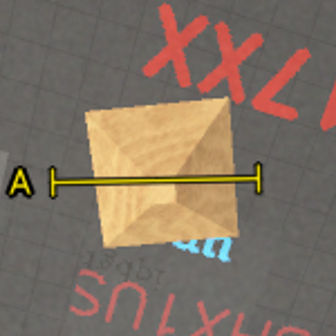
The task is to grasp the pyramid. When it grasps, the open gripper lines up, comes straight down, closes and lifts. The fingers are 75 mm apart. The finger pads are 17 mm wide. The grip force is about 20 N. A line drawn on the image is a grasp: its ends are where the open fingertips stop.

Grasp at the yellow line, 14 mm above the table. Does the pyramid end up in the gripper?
No.
